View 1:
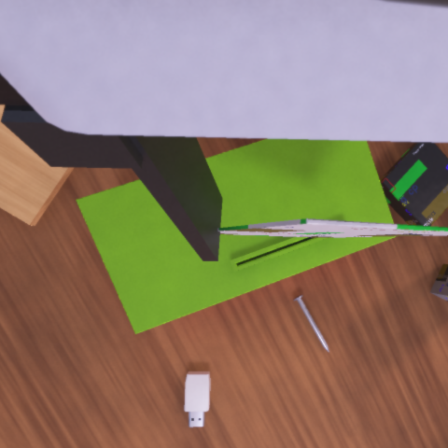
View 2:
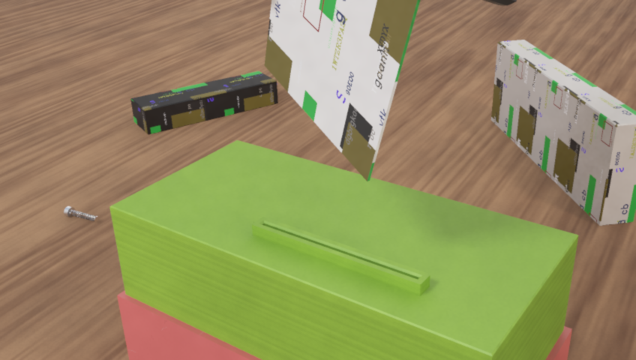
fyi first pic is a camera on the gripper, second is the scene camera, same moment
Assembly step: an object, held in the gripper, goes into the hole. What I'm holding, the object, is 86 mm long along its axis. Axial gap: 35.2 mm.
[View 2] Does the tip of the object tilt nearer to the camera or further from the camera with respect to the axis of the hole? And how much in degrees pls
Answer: further, 19°
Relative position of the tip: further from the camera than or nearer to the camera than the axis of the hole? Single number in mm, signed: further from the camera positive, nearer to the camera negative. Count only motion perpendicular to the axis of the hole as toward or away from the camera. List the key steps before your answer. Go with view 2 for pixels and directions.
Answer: Tip at [313, 119], hole at [335, 247]
Gap along the axis ≈ 35.2 mm
Pushed straight in, it lands at [316, 226]
Its miss has a component of 22.0 px further from the camera
Scale that way ≈ 1.75 px/mm
Offset = 22.0 / 1.75 = 12.6 mm
Answer: +12.6
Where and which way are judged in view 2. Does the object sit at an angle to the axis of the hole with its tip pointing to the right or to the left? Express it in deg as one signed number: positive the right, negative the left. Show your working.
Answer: Tip at [313, 119]
30 mm back along its center line: [329, 31]
If it were straight, that would be at [309, 14]
The difference has a component of 19.5 px to the right
At about 3.84 px/mm, that's 19.5 / 3.84 = 5.1 mm
Its back end leans asin(5.1 / 30) = 10° that way, so its tip points to the left
Answer: -10
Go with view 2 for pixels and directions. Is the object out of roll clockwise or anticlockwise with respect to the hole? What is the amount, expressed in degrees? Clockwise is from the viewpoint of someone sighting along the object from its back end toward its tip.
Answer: clockwise, 20°
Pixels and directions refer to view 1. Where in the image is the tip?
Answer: [263, 234]
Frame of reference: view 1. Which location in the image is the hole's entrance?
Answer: [290, 245]
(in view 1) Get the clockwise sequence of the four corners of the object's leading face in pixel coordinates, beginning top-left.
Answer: [196, 230], [320, 235], [320, 237], [196, 233]
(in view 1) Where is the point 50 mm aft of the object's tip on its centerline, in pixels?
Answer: [330, 231]
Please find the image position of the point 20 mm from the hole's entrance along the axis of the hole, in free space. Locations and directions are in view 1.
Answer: [294, 243]
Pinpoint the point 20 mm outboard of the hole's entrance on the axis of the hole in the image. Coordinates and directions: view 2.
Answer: [334, 186]
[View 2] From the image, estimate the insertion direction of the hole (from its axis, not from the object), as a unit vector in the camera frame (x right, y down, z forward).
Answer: [0.03, 0.89, 0.45]
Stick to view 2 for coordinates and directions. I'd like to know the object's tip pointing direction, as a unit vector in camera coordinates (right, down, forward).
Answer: [-0.15, 0.69, 0.70]
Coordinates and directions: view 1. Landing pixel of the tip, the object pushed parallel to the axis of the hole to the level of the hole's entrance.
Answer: [262, 239]
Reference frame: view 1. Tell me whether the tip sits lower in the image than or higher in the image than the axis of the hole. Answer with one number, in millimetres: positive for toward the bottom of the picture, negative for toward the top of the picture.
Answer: -2.7
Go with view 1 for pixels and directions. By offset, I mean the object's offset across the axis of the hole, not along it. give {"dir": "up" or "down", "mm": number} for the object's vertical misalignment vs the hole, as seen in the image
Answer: {"dir": "up", "mm": 2.7}
